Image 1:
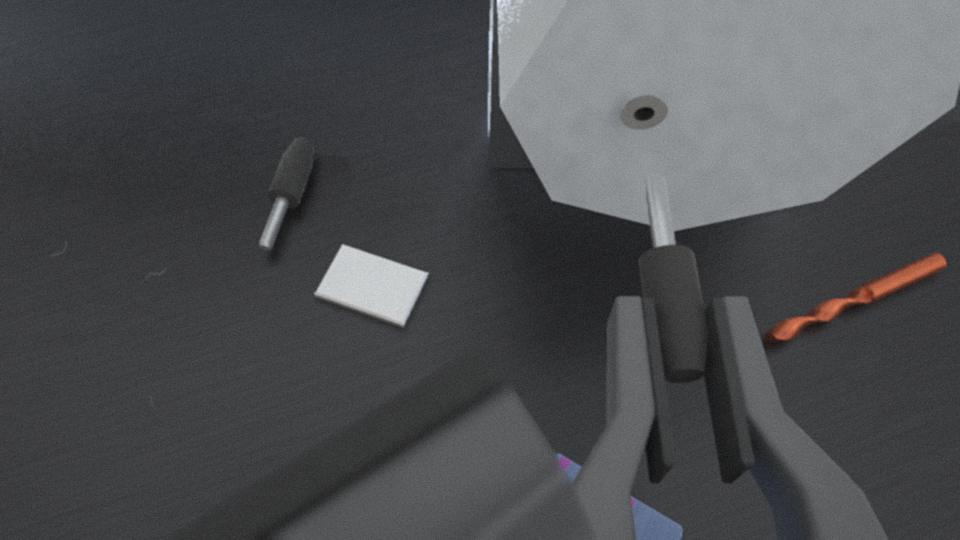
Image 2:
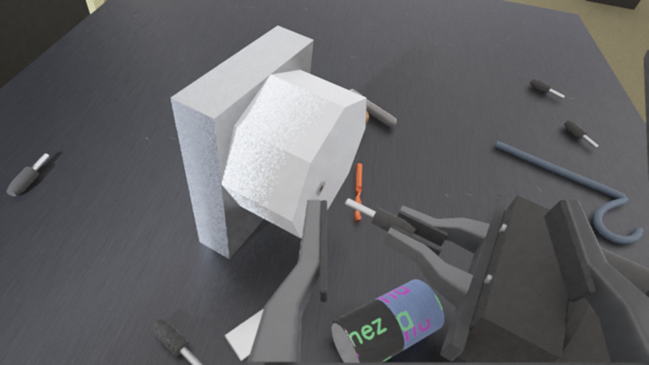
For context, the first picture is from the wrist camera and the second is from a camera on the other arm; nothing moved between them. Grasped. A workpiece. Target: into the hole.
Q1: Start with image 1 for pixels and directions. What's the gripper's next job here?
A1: It's lined up and straight, so guide it straight in.
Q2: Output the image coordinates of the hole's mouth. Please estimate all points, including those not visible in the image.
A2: (644, 113)
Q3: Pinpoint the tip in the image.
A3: (654, 178)
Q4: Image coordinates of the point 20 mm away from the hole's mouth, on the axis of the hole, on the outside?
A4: (656, 194)
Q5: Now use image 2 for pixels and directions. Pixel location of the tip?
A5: (346, 201)
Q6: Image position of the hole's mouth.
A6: (321, 188)
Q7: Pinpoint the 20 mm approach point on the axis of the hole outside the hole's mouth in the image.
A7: (352, 204)
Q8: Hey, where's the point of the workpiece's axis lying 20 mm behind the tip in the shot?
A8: (378, 217)
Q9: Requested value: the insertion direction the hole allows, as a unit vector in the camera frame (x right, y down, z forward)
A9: [-0.87, -0.43, 0.24]
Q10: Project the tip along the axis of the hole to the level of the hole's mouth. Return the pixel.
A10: (321, 188)
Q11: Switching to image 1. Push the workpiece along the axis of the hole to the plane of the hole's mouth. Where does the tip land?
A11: (644, 114)
